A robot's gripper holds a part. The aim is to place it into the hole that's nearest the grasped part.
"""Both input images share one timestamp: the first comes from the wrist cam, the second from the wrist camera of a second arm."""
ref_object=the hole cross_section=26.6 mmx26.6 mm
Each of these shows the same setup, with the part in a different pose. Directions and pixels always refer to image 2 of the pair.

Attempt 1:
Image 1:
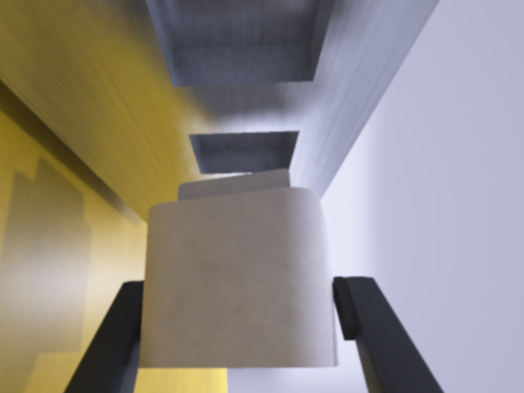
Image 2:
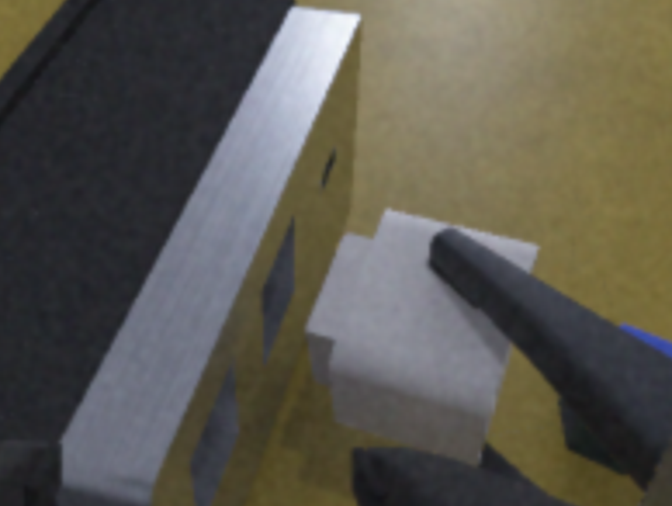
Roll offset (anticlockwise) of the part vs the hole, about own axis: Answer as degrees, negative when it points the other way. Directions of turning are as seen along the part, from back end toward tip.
15
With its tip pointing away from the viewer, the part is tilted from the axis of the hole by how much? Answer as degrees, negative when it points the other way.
3
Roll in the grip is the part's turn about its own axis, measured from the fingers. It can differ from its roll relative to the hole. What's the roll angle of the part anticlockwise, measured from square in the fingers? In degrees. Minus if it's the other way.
15
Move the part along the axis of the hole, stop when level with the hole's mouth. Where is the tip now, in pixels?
[275, 298]
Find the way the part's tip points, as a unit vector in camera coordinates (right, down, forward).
[-0.91, -0.26, 0.31]

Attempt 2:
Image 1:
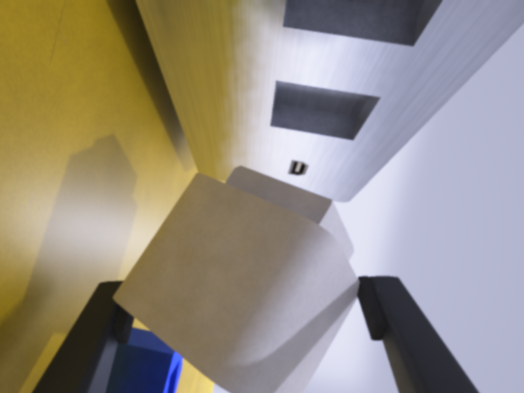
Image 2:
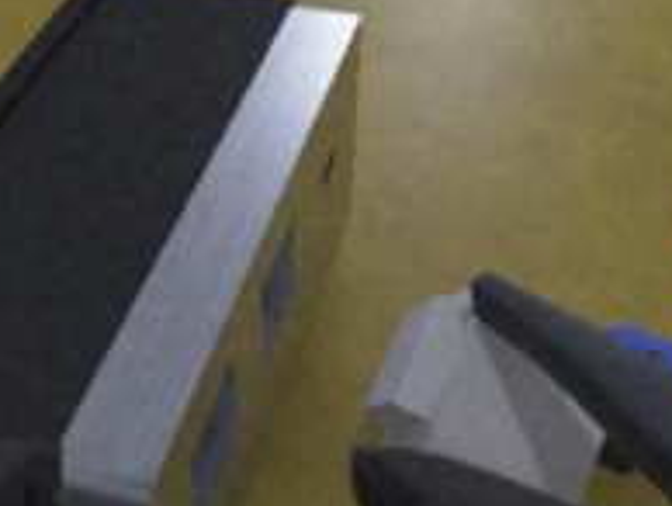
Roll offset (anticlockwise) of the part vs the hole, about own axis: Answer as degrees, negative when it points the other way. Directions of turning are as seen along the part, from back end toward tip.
27
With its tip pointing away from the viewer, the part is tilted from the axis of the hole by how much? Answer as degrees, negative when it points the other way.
-16
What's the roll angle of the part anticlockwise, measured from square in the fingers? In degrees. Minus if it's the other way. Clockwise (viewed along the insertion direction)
27
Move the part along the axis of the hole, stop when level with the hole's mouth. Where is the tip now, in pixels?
[266, 326]
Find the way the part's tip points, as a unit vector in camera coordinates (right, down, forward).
[-0.90, -0.43, -0.01]

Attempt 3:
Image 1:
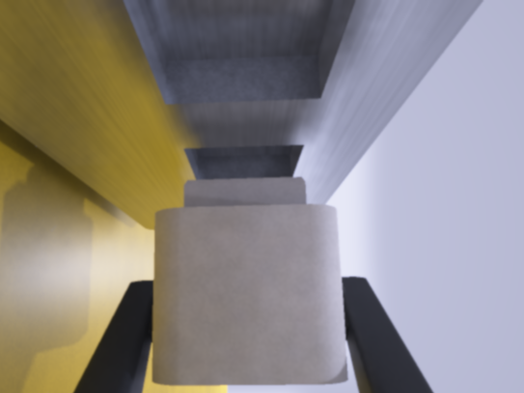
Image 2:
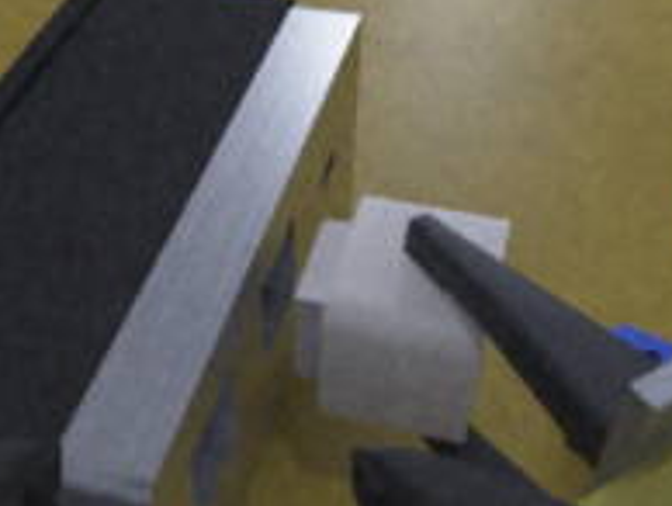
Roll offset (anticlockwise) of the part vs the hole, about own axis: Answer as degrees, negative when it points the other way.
0
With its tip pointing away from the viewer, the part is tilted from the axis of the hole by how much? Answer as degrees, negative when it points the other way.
0
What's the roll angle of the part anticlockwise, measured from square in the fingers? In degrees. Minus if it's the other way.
0
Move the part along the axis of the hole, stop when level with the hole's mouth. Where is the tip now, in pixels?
[279, 290]
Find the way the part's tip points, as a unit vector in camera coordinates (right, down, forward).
[-0.95, -0.20, 0.26]
